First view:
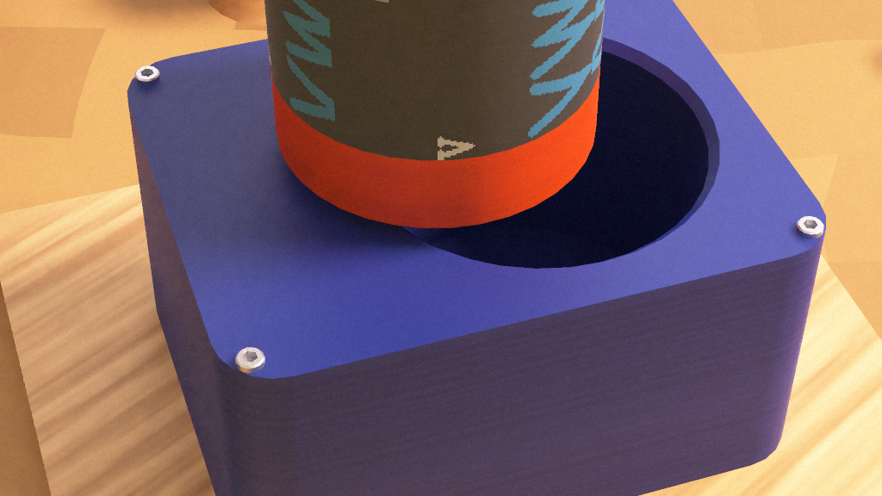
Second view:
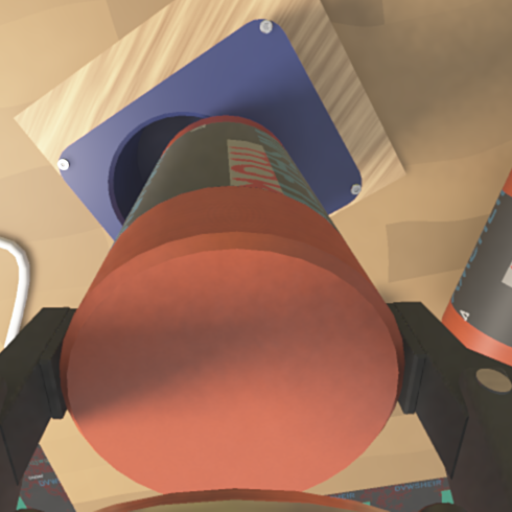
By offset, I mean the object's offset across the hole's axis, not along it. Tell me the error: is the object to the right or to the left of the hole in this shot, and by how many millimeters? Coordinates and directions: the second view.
To the right, 17.8 millimeters
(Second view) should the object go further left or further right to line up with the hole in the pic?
further left
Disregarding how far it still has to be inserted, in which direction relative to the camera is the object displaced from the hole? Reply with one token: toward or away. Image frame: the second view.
toward
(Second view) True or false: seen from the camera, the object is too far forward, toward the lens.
True
